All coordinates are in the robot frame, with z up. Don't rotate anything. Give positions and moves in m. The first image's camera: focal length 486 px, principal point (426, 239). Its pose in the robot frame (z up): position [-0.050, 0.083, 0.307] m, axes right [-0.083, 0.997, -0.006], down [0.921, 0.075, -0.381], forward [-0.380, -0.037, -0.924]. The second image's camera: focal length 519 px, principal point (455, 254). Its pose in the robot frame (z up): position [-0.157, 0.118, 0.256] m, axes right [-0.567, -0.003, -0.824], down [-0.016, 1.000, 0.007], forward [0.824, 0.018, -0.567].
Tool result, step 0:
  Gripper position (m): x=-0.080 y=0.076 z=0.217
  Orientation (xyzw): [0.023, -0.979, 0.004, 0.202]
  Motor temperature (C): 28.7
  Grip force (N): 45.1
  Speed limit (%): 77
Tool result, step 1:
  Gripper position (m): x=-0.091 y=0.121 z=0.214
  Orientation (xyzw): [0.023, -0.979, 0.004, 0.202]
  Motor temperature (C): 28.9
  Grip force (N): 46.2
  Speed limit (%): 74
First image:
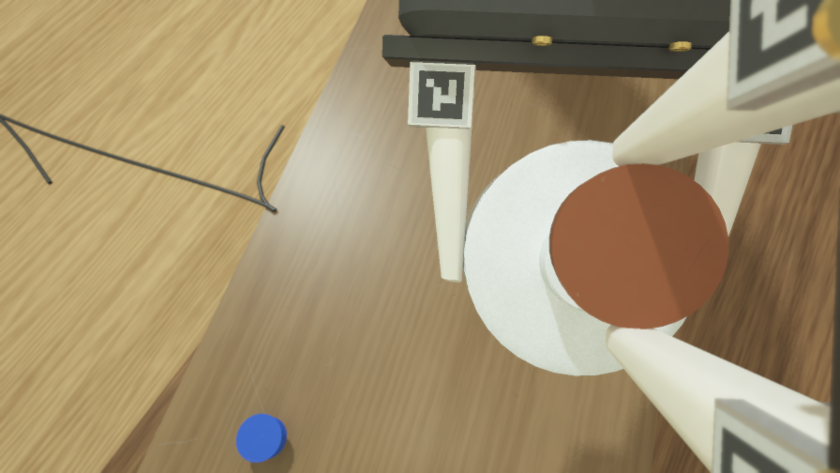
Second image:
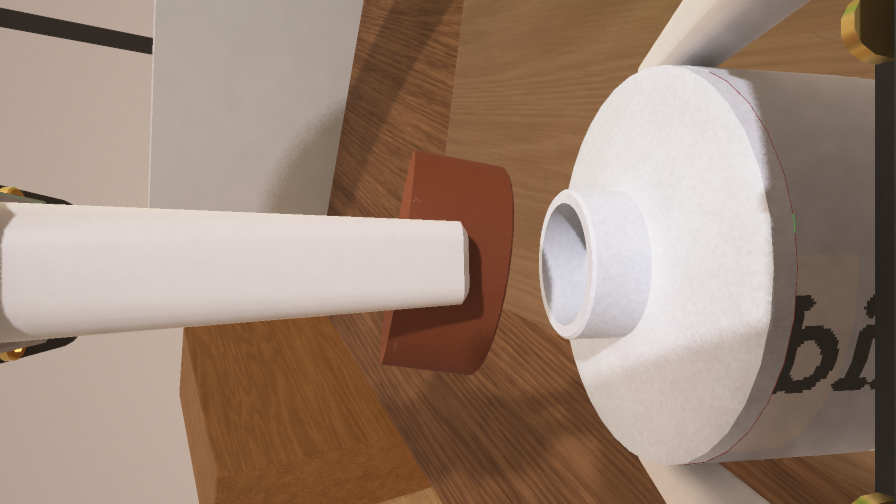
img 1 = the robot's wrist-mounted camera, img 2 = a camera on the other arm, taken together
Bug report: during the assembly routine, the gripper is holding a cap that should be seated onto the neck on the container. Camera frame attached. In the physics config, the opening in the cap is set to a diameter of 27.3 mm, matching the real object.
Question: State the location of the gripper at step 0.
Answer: x=-0.080 y=0.076 z=0.217

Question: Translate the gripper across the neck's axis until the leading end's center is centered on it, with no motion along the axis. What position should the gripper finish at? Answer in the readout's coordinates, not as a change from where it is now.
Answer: x=-0.086 y=0.120 z=0.211
